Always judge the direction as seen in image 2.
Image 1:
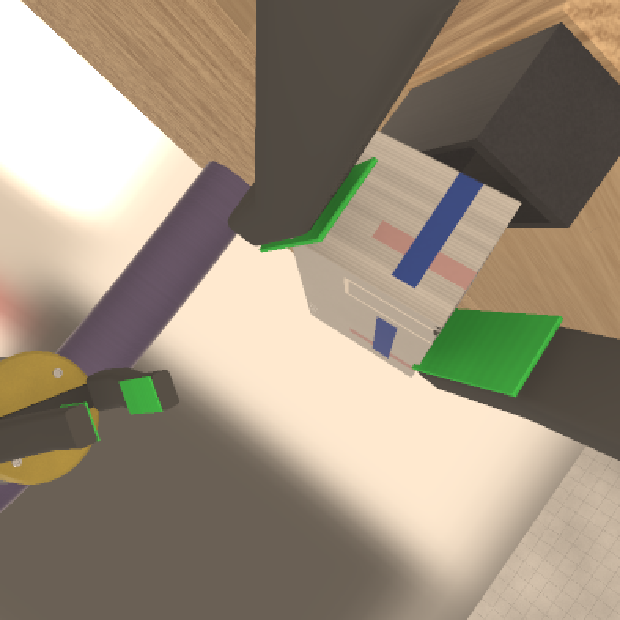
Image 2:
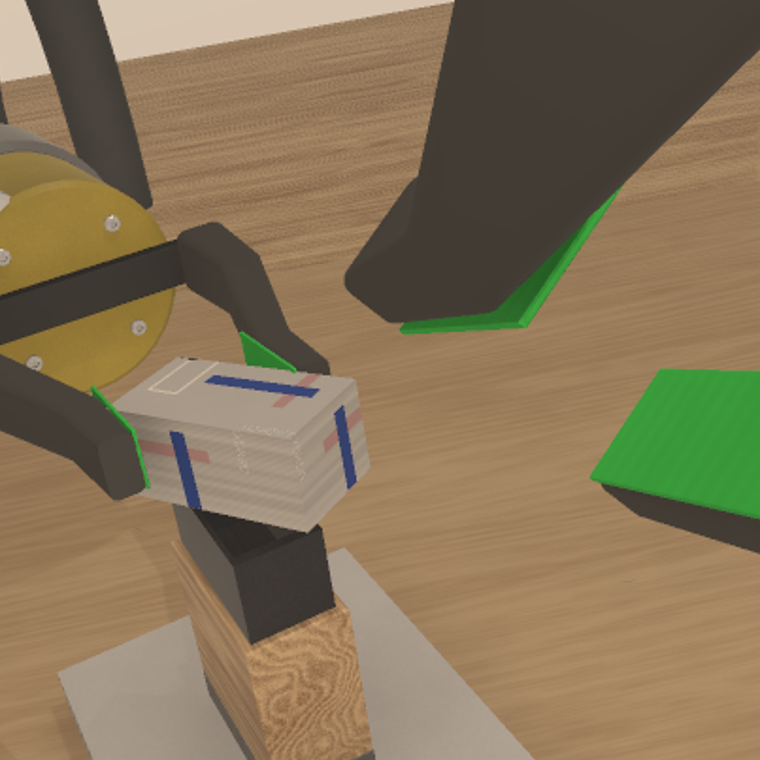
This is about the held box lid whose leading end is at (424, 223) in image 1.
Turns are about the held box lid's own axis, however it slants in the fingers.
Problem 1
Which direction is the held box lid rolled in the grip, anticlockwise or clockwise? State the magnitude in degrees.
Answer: 30 deg anticlockwise
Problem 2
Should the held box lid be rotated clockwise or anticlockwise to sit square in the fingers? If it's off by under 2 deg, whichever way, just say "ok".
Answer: Clockwise
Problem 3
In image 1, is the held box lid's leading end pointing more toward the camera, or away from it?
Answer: Away
